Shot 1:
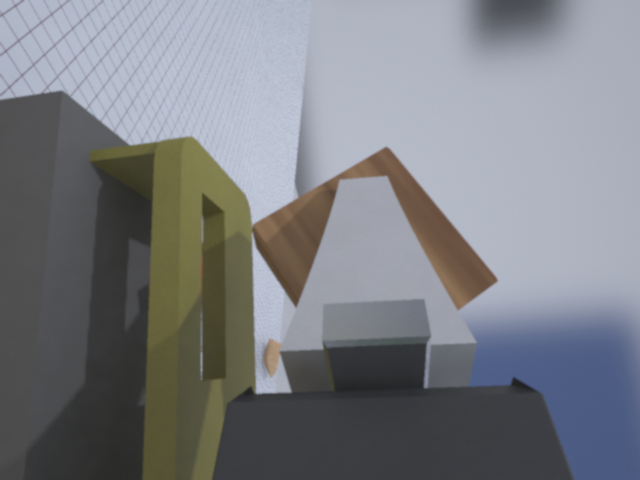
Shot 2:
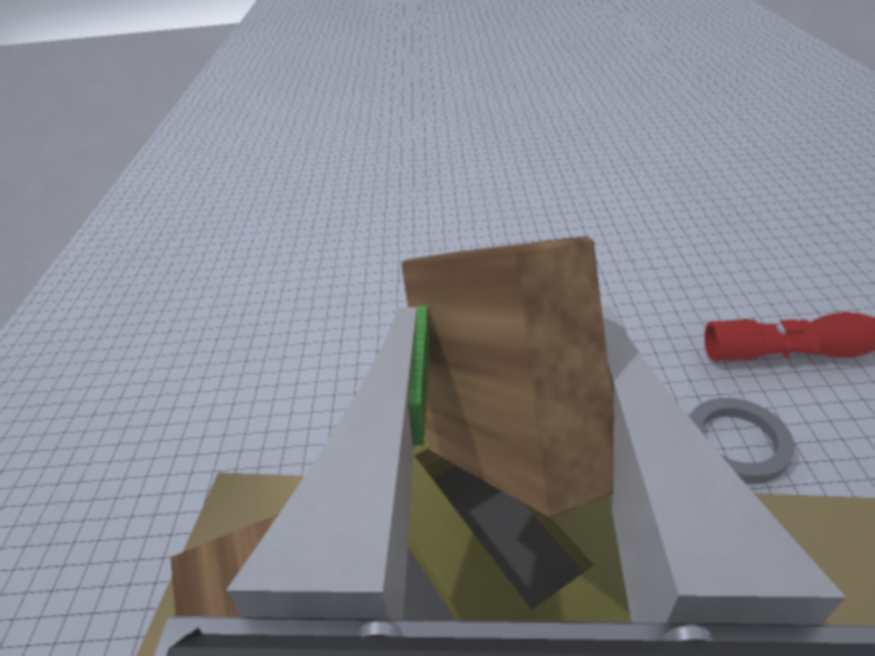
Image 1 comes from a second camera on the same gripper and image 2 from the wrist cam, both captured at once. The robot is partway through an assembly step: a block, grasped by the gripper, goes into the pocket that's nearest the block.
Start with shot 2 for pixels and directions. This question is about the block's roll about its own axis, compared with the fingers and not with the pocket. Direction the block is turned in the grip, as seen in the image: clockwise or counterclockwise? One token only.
counterclockwise

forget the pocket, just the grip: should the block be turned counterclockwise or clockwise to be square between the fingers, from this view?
clockwise

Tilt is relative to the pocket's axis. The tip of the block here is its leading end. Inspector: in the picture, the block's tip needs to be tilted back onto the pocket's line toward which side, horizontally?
Left

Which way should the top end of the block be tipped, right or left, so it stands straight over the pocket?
It should be tipped right.

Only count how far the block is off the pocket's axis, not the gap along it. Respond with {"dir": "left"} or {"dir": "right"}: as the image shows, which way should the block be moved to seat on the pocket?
{"dir": "left"}

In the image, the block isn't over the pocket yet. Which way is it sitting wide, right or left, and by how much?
Right, 3.8 mm

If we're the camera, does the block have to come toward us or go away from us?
away from us

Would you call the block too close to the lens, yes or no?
Yes

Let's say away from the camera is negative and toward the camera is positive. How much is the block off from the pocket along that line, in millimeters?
+6.6 mm

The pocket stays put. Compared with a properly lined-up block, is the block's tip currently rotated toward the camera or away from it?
The tip is rotated 33° toward the camera.

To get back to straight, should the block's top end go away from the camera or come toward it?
Toward

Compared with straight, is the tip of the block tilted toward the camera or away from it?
The tip is tilted 33° toward the camera.

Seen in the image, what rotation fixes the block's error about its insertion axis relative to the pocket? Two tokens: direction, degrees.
anticlockwise 2

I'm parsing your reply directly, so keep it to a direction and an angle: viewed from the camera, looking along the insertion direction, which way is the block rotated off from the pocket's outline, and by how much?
clockwise 2°

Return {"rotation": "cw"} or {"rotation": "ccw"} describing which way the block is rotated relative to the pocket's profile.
{"rotation": "cw"}
